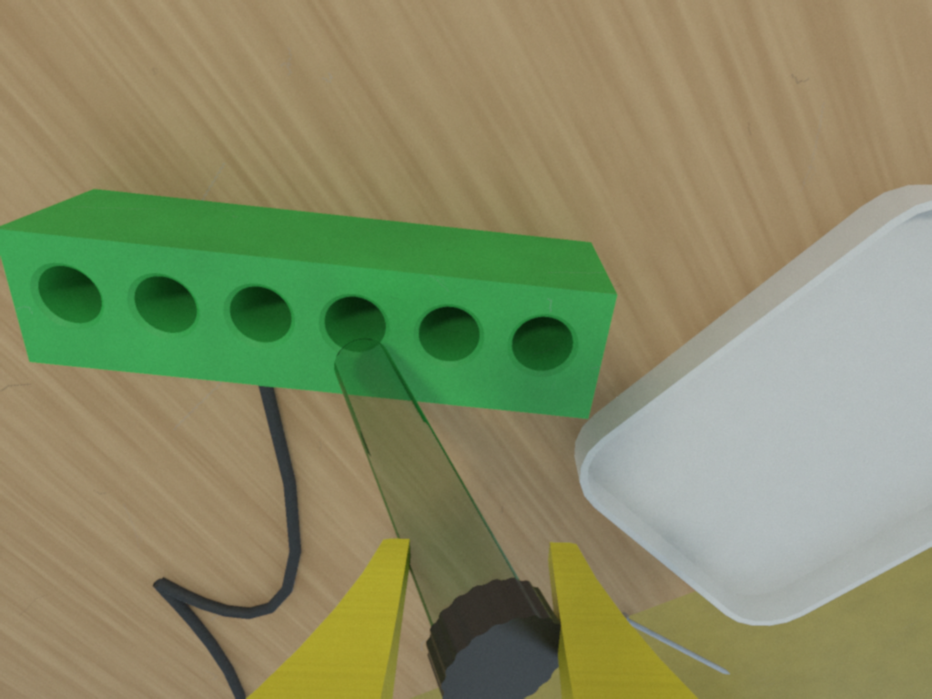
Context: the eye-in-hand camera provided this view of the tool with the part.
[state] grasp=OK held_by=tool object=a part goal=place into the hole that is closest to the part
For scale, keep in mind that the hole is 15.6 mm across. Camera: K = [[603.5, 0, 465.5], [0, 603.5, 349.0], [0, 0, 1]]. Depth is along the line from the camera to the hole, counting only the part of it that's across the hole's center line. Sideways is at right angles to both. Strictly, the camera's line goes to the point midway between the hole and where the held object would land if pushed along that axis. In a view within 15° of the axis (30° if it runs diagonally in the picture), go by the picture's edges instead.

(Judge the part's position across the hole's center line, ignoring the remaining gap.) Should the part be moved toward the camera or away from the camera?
toward the camera

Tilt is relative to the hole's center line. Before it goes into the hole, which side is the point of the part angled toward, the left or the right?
It's angled toward the left.

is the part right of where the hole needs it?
yes

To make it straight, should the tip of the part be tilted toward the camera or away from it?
The tip should be tilted 10° toward the camera.
